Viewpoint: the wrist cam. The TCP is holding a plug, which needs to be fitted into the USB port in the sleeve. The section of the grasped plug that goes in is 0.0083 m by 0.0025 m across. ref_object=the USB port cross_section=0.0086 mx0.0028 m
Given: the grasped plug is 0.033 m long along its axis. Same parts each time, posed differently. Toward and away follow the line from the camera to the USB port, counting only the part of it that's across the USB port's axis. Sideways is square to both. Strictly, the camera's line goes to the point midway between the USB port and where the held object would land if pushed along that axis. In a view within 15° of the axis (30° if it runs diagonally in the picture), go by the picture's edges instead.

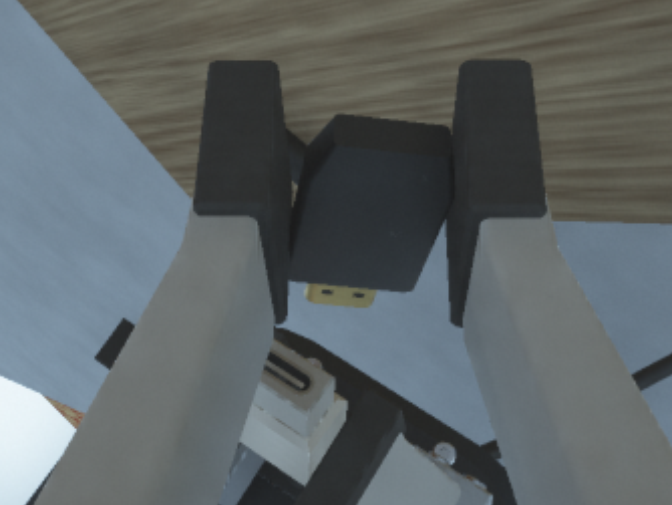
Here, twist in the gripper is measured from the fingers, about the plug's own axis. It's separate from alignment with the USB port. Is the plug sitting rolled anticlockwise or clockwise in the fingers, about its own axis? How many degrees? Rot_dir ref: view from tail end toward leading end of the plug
0°
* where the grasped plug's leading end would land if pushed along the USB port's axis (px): (332, 400)
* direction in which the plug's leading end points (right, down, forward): [-0.14, 0.61, 0.78]

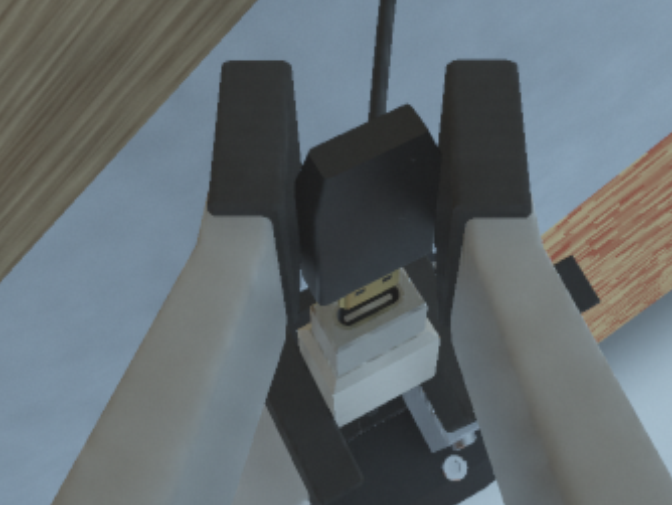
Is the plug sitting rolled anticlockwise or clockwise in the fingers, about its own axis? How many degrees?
30° anticlockwise
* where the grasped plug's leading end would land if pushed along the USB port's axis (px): (368, 305)
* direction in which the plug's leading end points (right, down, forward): [0.04, 0.58, 0.82]

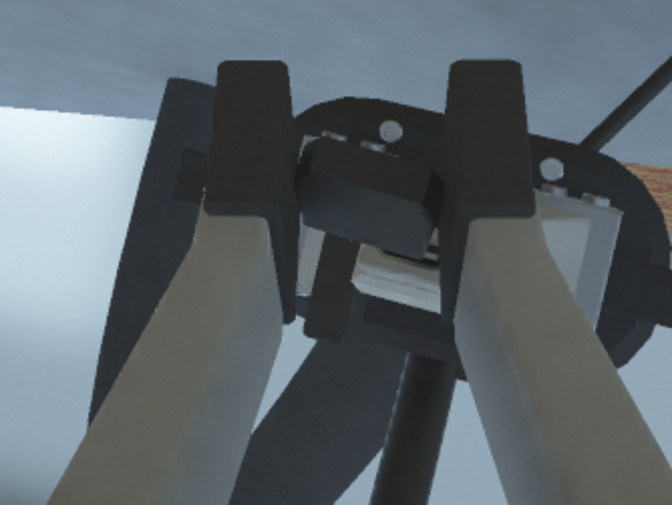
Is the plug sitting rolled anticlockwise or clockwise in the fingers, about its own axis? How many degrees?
16° clockwise
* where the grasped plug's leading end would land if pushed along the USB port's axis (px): (371, 242)
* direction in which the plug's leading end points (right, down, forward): [0.04, 0.31, 0.95]

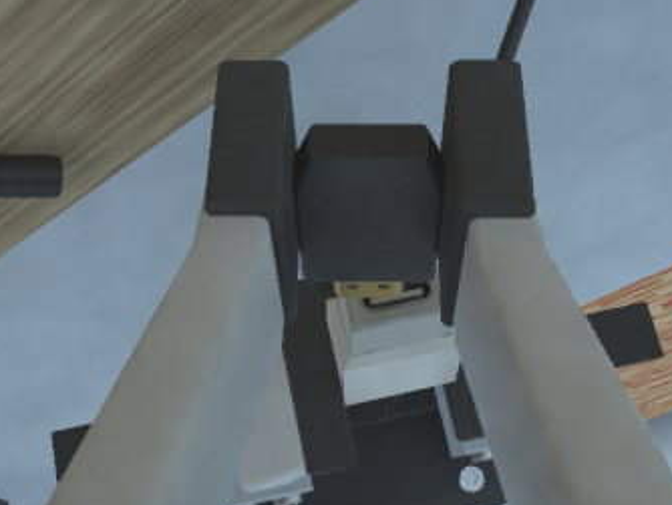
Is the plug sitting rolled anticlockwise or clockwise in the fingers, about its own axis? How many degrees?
0°
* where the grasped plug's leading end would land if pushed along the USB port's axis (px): (367, 299)
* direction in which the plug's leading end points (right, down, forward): [0.04, 0.58, 0.82]

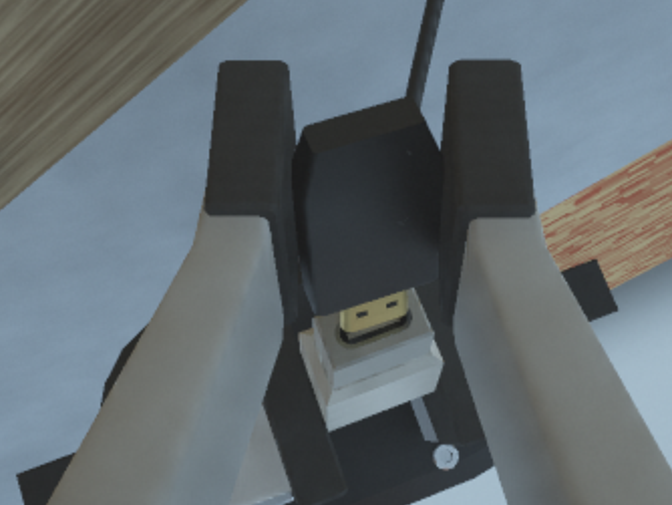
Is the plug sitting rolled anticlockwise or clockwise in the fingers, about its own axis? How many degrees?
20° anticlockwise
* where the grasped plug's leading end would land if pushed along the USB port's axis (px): (373, 325)
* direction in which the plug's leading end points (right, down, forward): [0.07, 0.70, 0.71]

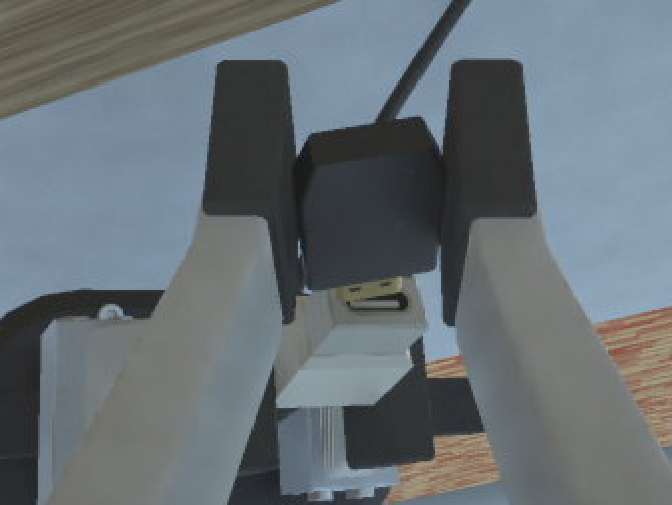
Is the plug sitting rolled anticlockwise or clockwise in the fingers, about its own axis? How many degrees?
11° anticlockwise
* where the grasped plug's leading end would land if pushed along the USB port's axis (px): (357, 301)
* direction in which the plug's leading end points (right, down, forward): [0.04, 0.58, 0.82]

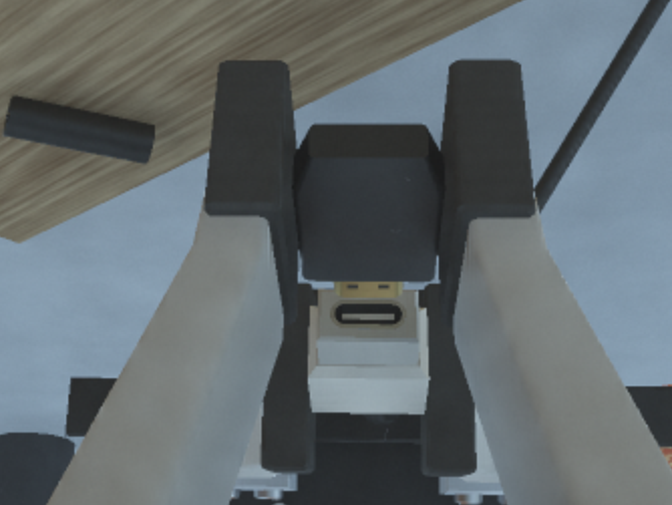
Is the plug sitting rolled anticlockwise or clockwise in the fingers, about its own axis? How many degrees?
0°
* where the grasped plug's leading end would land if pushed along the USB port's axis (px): (368, 314)
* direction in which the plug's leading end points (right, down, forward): [0.04, 0.58, 0.82]

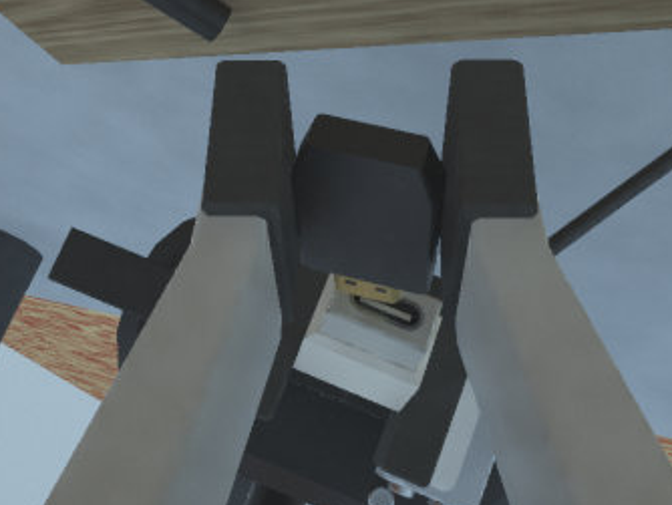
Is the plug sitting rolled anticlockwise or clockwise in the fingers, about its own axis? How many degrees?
14° clockwise
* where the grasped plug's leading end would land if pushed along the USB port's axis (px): (364, 296)
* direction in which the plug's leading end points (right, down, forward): [0.04, 0.58, 0.82]
